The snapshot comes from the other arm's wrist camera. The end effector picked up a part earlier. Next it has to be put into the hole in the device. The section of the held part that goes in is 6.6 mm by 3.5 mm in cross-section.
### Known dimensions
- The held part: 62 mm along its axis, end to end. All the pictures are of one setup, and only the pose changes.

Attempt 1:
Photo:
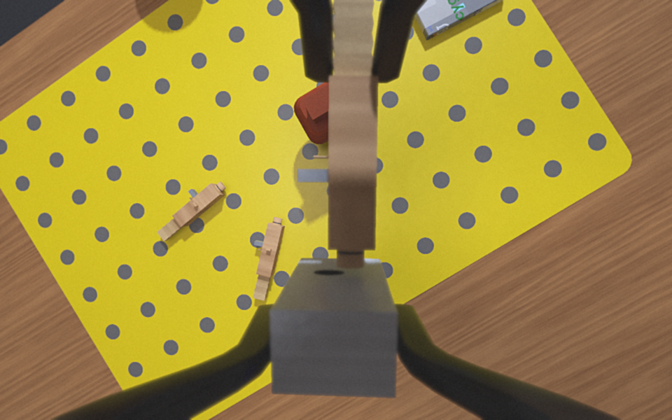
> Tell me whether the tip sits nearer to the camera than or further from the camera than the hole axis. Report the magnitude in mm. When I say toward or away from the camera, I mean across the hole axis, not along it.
0 mm
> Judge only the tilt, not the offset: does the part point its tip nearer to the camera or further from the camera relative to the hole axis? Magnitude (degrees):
nearer, 2°
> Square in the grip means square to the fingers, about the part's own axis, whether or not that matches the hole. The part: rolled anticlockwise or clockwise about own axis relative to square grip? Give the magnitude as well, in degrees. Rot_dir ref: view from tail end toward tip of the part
0°
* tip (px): [350, 266]
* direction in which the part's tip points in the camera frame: [-0.01, 1.00, 0.07]

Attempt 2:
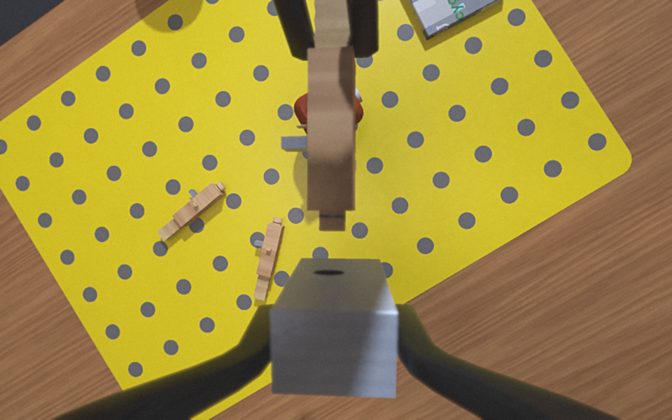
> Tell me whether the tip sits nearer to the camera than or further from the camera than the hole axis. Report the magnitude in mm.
further, 3 mm
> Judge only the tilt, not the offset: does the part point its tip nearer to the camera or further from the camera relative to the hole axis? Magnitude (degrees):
nearer, 6°
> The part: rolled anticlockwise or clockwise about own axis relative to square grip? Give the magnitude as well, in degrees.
anticlockwise, 1°
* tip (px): [332, 230]
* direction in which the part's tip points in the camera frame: [0.00, 1.00, 0.01]

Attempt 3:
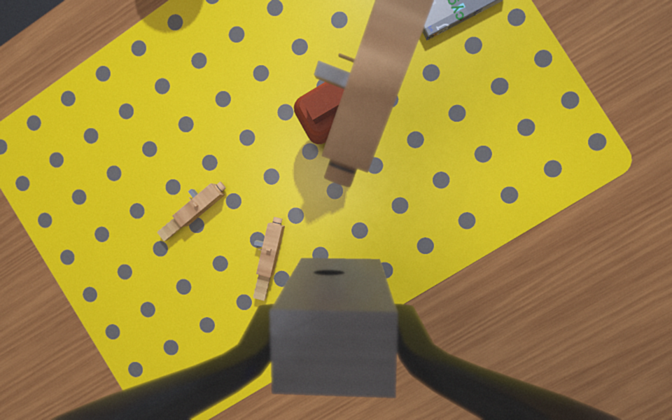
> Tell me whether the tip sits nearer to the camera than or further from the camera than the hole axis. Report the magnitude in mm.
0 mm
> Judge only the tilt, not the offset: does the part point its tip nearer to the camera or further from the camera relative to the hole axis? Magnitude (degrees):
further, 8°
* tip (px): [337, 182]
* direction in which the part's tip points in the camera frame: [-0.34, 0.91, 0.24]

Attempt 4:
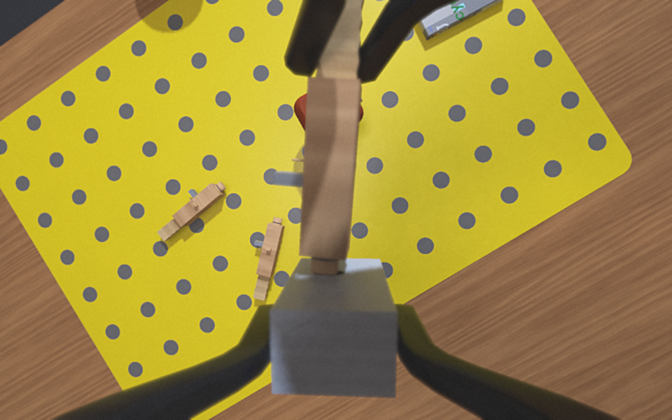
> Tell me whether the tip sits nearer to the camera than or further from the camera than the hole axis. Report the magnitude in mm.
nearer, 1 mm
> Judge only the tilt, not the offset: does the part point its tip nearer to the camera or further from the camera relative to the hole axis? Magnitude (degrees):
further, 4°
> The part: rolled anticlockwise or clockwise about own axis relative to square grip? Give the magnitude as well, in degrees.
clockwise, 31°
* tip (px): [324, 271]
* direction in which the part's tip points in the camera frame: [-0.07, 0.98, 0.18]

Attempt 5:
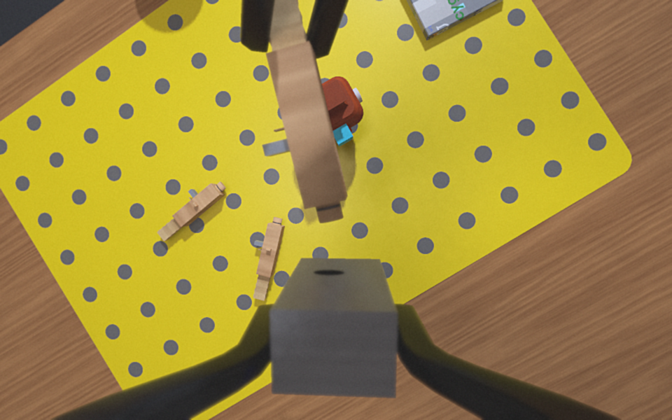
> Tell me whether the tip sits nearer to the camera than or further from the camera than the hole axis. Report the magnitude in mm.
further, 9 mm
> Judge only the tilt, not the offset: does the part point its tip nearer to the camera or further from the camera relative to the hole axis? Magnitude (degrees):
further, 1°
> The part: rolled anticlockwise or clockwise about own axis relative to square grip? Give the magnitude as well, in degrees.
clockwise, 24°
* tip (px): [331, 220]
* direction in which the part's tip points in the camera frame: [0.23, 0.96, 0.13]

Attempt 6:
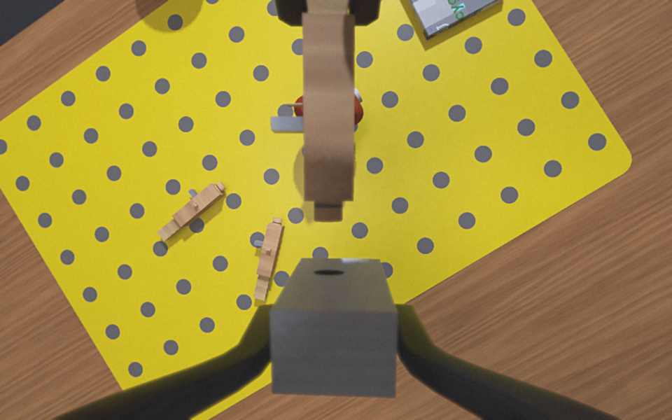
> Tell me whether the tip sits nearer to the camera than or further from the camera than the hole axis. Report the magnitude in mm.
nearer, 2 mm
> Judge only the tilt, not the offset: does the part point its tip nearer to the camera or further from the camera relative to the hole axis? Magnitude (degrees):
0°
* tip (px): [328, 221]
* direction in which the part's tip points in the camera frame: [0.00, 0.99, 0.11]

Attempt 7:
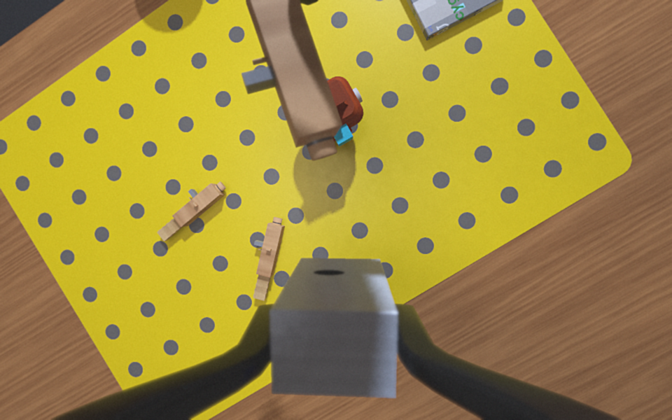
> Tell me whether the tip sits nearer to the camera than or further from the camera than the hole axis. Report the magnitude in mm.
further, 3 mm
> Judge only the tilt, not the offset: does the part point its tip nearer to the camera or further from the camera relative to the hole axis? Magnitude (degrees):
nearer, 6°
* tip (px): [324, 156]
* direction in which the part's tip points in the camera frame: [0.33, 0.95, 0.02]

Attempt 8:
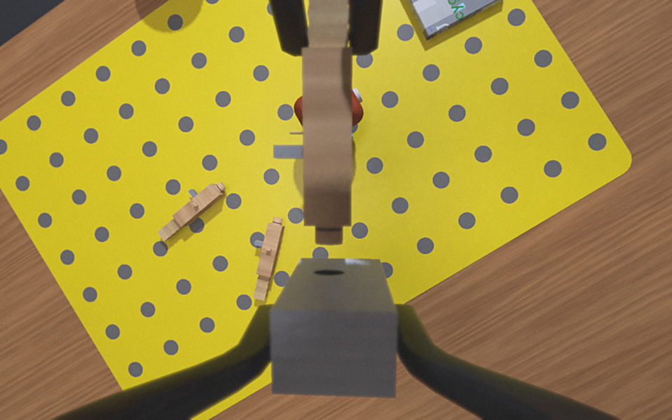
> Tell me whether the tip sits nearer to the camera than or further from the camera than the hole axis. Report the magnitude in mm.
0 mm
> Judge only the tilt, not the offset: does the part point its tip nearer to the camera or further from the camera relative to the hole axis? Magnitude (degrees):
0°
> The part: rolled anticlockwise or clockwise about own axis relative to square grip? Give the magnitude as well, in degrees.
0°
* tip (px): [328, 243]
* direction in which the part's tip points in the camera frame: [0.00, 0.99, 0.11]
